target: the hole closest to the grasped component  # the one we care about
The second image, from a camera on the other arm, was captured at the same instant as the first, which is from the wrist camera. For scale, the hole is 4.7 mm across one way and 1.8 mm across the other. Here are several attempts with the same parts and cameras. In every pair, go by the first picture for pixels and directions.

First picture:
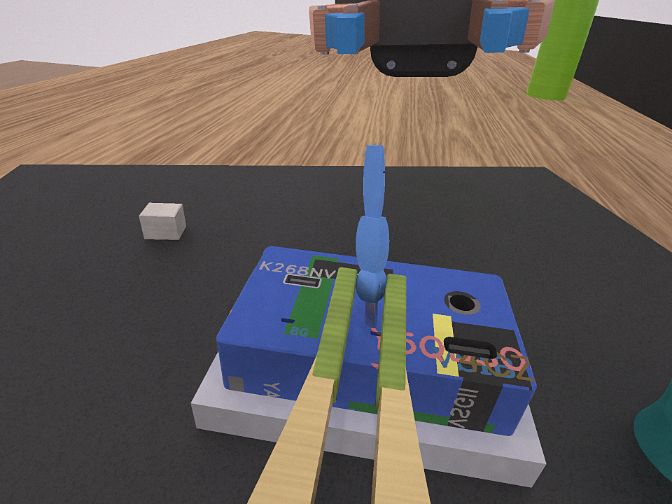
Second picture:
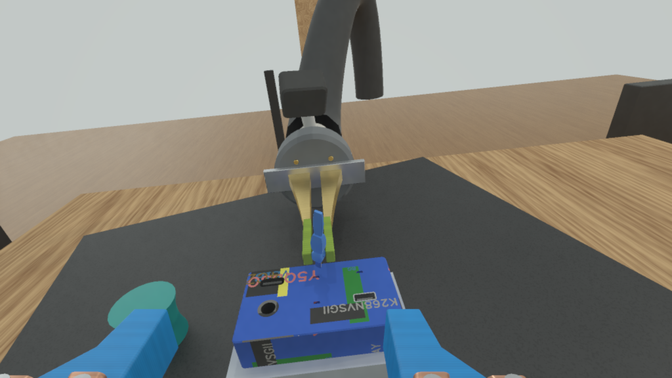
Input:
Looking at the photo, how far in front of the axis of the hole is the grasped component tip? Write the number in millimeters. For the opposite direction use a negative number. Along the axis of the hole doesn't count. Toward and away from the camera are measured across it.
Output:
3.2
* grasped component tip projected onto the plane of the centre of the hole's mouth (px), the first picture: (368, 339)
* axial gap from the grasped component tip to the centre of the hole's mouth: 5.7 mm

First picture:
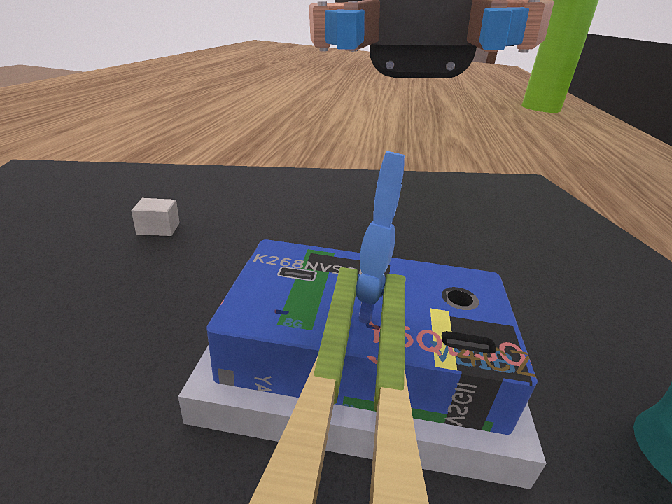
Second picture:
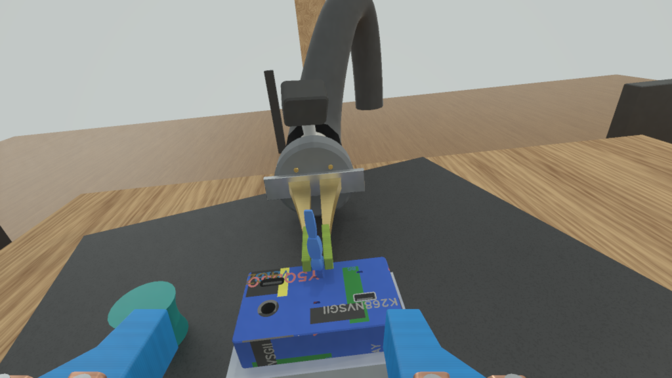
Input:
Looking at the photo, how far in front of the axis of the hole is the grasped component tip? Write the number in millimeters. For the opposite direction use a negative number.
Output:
-1.3
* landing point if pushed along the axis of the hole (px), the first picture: (363, 322)
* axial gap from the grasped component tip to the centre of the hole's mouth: 0.2 mm

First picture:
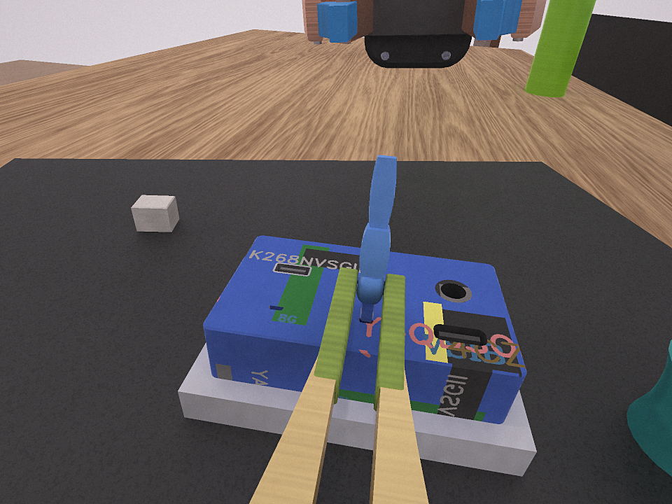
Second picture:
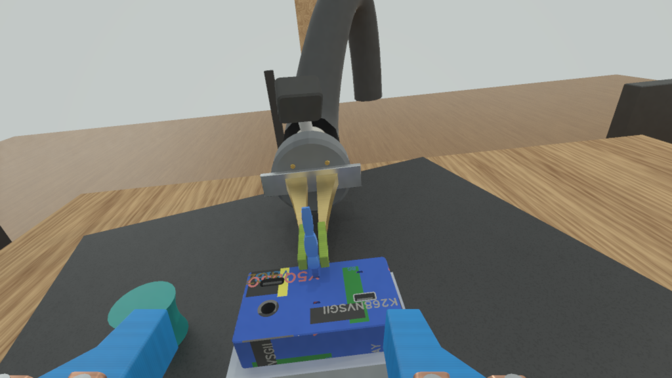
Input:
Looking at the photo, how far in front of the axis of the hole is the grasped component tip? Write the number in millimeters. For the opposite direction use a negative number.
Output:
0.0
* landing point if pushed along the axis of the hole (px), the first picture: (366, 321)
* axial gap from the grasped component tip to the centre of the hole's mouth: 0.2 mm

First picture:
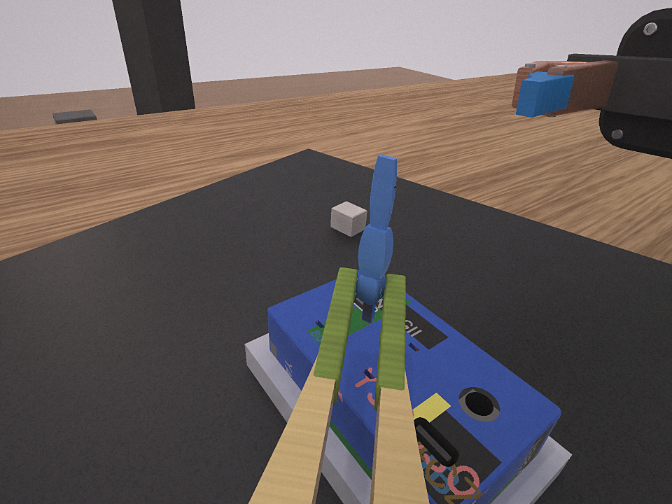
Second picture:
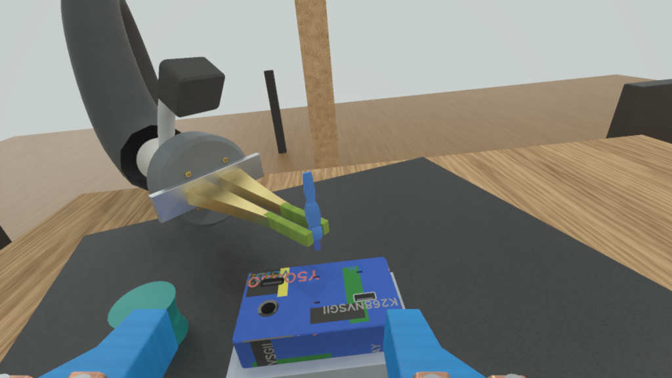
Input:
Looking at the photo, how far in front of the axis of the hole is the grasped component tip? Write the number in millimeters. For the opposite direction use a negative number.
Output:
-2.4
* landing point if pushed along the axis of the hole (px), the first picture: (361, 367)
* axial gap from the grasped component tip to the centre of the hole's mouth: 22.2 mm

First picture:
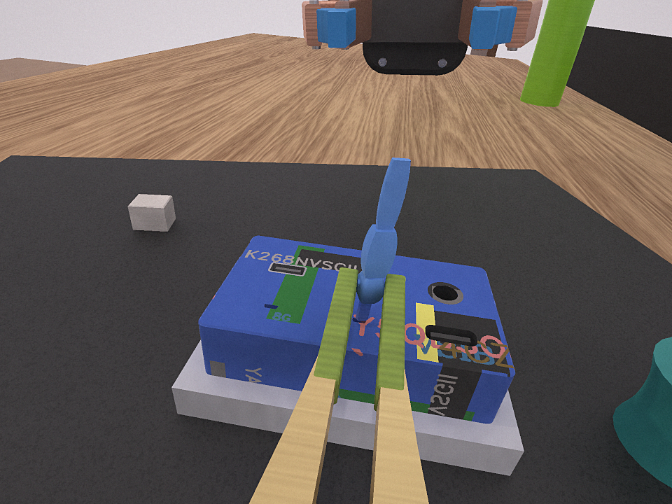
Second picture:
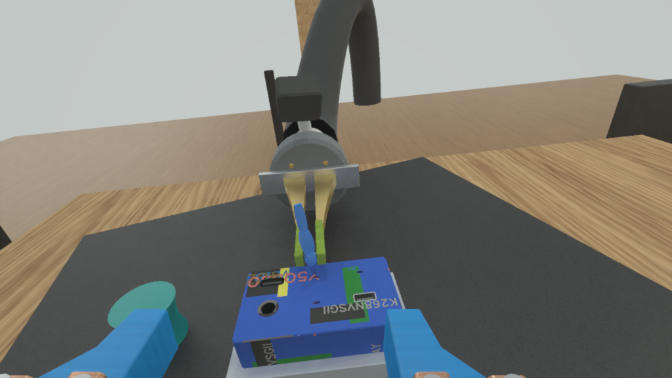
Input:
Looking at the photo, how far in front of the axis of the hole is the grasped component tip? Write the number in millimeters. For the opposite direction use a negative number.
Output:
1.3
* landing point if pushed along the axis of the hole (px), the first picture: (361, 323)
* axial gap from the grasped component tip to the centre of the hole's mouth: 1.7 mm

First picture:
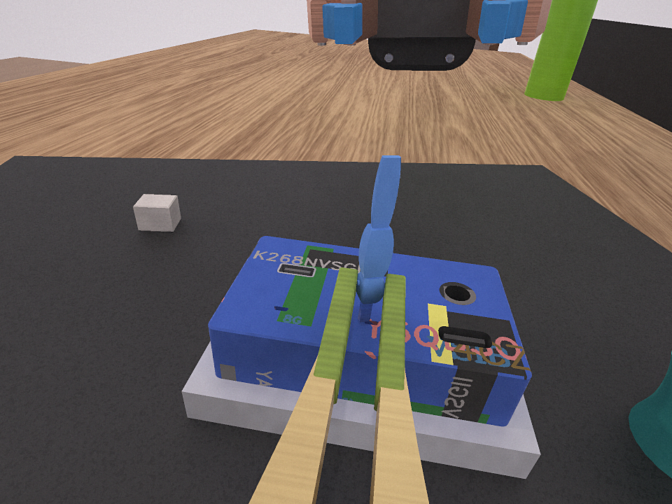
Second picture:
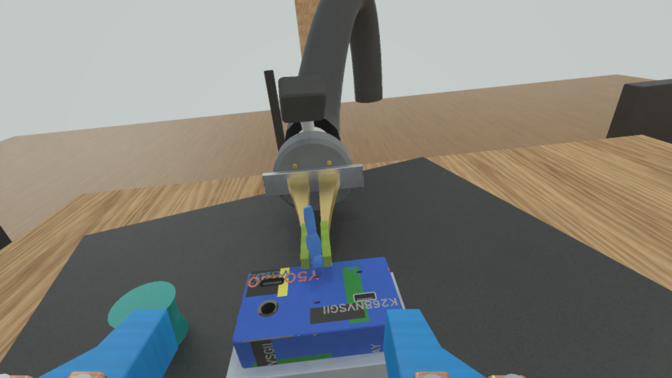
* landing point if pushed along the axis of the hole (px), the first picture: (363, 321)
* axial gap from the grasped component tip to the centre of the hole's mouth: 0.5 mm
